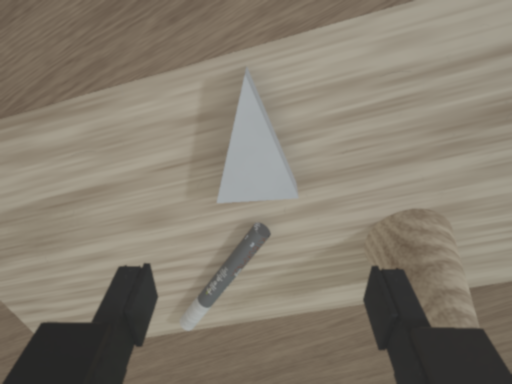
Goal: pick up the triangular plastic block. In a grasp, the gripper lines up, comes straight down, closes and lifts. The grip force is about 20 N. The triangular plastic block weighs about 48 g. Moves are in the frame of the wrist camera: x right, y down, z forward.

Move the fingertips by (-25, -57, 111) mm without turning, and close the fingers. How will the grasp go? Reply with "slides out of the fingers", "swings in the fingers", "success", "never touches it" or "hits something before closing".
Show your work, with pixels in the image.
Open fingertips: (168, 152) and (275, 152)
Their height above the table: 12 mm
Way in: a finger hits the triangular plastic block at (278, 152).
Answer: hits something before closing
